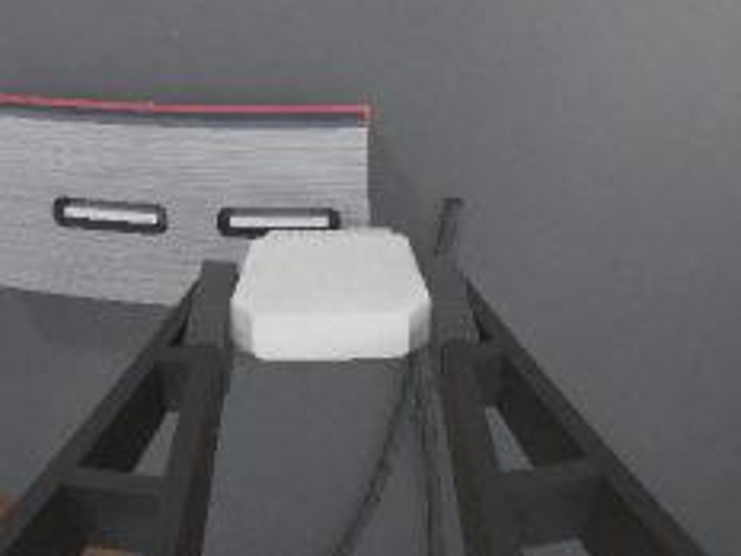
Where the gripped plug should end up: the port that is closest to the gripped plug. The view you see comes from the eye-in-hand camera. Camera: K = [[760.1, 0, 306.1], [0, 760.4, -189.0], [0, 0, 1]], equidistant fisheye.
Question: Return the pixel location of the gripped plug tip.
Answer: (329, 244)
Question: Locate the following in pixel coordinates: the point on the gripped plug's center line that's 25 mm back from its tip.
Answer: (330, 282)
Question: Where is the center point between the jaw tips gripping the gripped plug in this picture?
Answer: (330, 285)
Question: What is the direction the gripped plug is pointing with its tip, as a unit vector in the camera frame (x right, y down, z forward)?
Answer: [0.02, 0.27, 0.96]
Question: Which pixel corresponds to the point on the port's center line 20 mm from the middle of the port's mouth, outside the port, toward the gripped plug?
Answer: (272, 247)
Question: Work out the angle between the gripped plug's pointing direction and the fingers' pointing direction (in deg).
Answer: 19
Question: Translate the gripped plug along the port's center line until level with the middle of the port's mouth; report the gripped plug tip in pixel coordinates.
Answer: (329, 232)
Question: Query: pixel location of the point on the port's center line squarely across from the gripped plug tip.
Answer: (275, 235)
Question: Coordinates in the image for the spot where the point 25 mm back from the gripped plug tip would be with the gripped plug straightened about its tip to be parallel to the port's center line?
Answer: (330, 281)
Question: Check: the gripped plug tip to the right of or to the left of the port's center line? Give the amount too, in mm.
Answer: 11.8 mm right
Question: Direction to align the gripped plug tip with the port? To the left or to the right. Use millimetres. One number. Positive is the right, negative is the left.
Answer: -11.8
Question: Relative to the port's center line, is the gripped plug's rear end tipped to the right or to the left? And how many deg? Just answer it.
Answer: 0°
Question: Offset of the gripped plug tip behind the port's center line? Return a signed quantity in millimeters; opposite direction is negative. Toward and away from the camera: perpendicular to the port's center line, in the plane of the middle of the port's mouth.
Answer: 1.0
